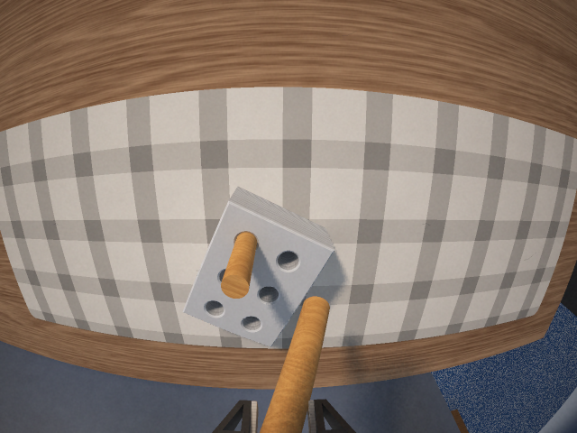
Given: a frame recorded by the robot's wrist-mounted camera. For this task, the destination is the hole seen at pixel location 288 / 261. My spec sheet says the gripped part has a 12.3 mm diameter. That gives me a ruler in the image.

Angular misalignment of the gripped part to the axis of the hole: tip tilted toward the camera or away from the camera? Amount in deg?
toward, 3°
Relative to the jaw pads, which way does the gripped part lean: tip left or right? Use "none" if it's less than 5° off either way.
right
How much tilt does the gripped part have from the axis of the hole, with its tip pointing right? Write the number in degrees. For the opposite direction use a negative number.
16
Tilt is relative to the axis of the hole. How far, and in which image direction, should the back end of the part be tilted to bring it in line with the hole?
16° to the right
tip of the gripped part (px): x=316, y=306
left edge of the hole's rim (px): x=277, y=262
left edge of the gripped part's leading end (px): x=303, y=306
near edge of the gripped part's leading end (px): x=315, y=296
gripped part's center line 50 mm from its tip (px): x=290, y=402
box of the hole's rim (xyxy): [277, 252, 298, 270]
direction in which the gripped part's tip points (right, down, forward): [0.25, -0.42, 0.87]
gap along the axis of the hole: 45.5 mm
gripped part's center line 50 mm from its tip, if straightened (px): x=332, y=397
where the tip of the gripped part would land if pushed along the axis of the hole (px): x=307, y=260
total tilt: 16°
